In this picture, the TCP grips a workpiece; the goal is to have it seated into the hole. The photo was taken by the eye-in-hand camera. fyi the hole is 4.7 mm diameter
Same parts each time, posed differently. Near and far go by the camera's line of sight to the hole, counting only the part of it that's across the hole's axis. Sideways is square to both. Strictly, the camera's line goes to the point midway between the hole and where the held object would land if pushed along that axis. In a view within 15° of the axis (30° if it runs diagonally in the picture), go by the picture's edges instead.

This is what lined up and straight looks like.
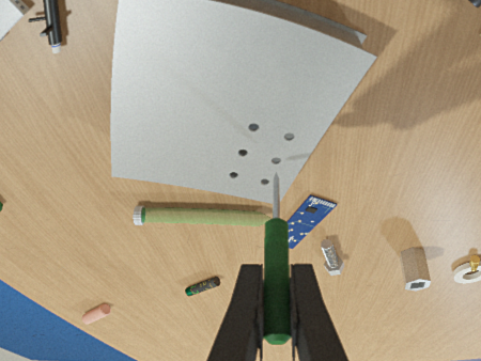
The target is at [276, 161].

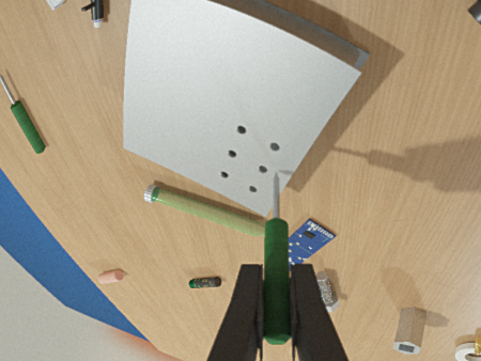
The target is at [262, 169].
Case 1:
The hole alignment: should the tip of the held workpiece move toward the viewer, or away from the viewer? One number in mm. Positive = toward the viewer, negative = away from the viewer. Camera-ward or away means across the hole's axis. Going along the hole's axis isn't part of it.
-4.2
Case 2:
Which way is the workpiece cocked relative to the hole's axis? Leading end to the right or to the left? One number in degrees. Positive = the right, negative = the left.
-20
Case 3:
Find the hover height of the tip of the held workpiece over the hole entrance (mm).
1.2 mm

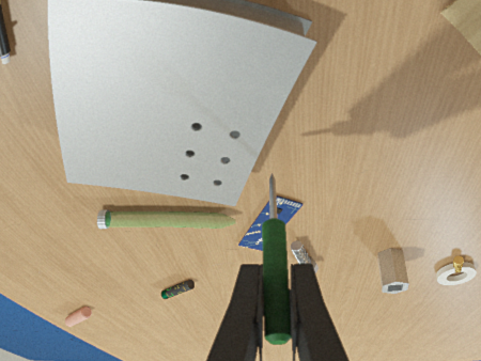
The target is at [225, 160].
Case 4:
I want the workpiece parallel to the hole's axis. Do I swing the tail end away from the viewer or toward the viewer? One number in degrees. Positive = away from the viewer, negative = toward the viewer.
1
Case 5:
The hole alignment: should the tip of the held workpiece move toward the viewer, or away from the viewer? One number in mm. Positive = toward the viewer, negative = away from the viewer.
5.3
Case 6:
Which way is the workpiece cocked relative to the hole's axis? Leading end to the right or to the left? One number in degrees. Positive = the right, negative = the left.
-2
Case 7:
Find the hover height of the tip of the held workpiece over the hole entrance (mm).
2.1 mm

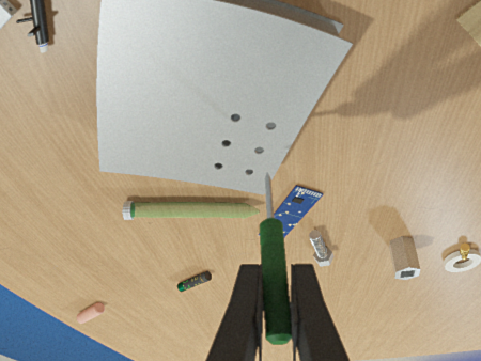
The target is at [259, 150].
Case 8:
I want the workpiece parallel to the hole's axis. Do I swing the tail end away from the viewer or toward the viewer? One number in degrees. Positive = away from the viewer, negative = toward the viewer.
0
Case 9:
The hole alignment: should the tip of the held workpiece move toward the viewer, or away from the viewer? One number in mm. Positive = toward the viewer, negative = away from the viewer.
0.8
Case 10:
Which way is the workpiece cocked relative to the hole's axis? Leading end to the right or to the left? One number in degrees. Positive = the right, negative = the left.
-2
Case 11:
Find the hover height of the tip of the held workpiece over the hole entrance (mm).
15.3 mm

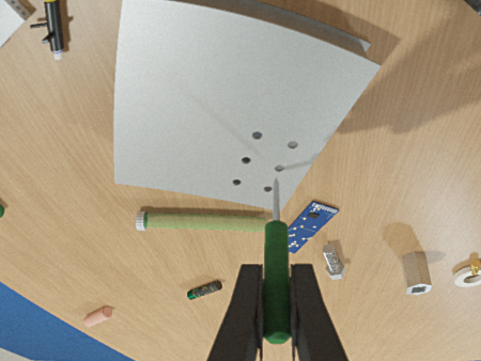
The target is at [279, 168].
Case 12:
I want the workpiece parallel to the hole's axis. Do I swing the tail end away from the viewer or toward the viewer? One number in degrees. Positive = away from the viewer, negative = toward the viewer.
4
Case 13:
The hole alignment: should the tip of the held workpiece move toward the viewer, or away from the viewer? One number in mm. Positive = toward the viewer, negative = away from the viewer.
1.2
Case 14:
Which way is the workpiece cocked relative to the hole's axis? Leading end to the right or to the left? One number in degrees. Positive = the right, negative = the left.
0
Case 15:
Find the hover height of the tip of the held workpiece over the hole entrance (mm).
5.3 mm

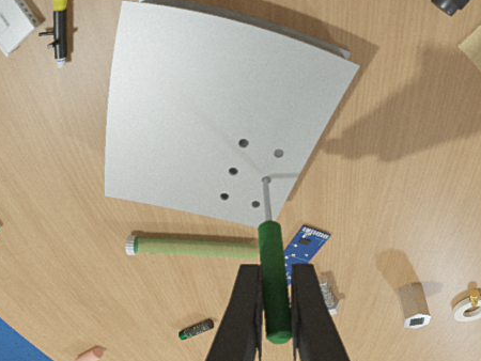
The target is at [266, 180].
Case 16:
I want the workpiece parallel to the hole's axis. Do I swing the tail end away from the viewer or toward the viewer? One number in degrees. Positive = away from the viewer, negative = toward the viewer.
-7
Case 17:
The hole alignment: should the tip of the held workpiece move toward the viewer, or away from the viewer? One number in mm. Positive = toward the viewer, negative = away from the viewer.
-2.3
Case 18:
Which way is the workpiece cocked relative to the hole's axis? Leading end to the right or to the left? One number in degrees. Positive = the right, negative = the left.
-5
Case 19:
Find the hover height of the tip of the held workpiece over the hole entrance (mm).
1.1 mm

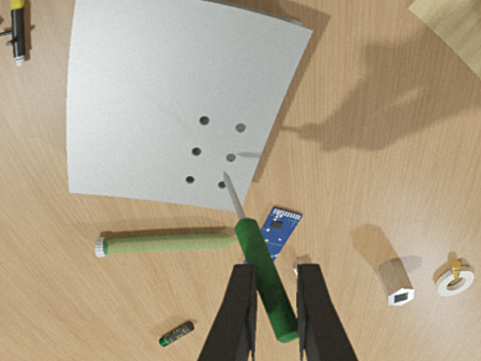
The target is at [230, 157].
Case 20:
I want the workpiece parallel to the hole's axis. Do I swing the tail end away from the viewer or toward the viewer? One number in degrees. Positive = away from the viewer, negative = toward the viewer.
-18
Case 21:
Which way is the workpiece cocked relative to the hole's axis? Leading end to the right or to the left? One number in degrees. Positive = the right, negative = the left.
-15
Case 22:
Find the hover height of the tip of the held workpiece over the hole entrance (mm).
11.8 mm

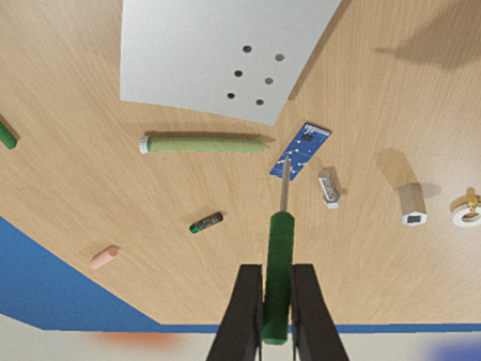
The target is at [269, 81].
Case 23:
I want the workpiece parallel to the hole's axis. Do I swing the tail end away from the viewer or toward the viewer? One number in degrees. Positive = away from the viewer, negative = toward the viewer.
-8
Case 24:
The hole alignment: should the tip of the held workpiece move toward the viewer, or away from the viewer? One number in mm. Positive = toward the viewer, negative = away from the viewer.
0.8
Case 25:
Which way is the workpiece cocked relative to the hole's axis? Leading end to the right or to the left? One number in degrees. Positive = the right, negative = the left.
3
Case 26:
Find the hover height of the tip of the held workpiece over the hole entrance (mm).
58.4 mm
